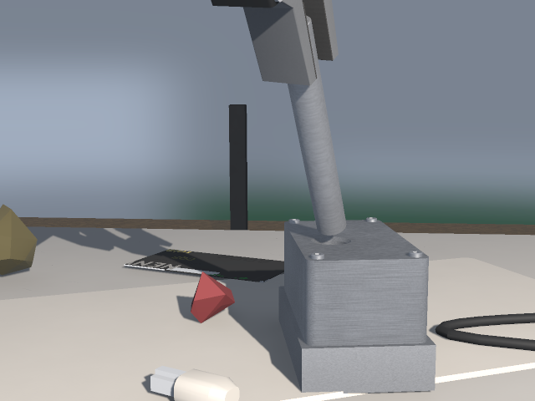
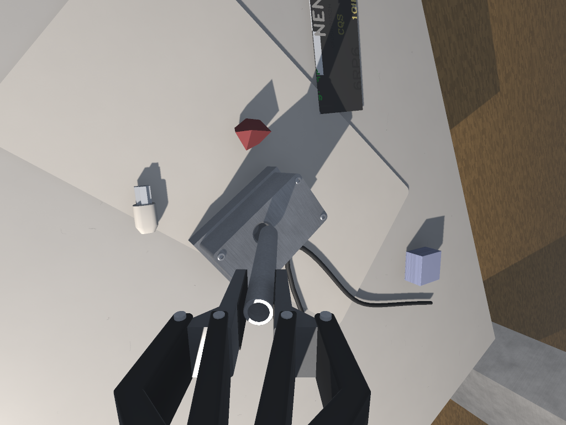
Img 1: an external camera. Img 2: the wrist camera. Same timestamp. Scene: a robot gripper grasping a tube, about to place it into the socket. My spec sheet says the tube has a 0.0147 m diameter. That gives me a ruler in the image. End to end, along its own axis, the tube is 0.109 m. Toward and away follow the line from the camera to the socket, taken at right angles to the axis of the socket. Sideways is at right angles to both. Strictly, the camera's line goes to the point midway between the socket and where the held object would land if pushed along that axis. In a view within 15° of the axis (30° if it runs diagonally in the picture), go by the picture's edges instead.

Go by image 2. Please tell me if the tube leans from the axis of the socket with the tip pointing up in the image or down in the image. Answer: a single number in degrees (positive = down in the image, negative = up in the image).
-19
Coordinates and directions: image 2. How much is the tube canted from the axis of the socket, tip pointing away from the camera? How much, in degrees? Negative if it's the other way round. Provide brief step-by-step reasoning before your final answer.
Tip at (268, 234)
50 mm back along its center line: (265, 259)
If it were straight, that would be at (302, 249)
The difference has a component of 24.2 px closer to the camera
At about 1.24 px/mm, that's 24.2 / 1.24 = 19.5 mm
Its back end leans asin(19.5 / 50) = 23° that way, so its tip points farther from the camera
Answer: +23
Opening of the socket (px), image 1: (331, 240)
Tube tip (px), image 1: (331, 225)
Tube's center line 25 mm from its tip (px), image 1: (324, 185)
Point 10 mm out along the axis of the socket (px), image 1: (331, 220)
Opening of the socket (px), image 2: (263, 233)
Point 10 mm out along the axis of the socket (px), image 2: (269, 235)
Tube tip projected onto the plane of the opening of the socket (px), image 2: (264, 232)
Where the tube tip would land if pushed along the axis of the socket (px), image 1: (331, 240)
